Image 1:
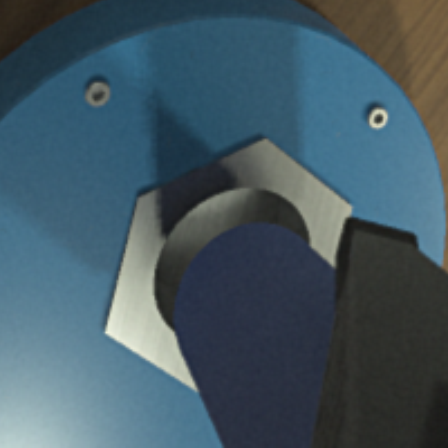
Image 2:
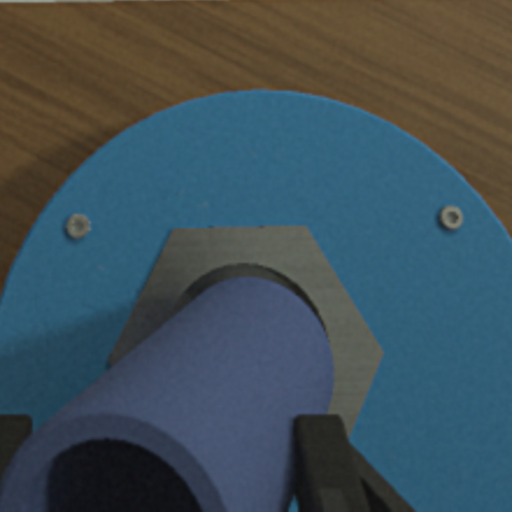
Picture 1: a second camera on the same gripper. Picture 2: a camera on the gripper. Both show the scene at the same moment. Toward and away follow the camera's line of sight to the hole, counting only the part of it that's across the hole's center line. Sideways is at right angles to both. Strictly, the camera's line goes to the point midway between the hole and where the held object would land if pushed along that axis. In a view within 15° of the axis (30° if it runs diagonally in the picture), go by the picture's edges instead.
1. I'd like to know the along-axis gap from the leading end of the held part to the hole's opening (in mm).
13.1 mm

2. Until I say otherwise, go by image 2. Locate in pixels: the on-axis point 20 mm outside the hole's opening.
(255, 365)

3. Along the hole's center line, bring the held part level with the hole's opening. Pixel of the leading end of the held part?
(245, 359)

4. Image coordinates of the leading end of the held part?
(251, 365)

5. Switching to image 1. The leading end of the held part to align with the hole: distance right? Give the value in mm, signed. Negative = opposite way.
+0.4

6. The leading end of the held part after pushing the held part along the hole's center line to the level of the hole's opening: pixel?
(231, 266)

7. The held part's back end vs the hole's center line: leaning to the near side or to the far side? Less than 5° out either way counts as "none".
near side

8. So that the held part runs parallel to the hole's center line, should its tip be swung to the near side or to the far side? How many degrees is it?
near side, 18°

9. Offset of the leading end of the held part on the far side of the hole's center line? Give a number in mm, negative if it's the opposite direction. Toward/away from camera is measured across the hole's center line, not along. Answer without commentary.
-0.4

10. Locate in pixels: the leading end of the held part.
(252, 307)

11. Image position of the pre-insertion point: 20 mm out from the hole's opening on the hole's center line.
(267, 331)

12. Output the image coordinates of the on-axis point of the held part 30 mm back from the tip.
(296, 366)

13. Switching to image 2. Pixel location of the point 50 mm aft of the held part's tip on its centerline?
(179, 464)

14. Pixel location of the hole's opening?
(246, 355)

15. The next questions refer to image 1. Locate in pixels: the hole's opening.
(234, 267)

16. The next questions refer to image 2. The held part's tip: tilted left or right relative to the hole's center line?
right
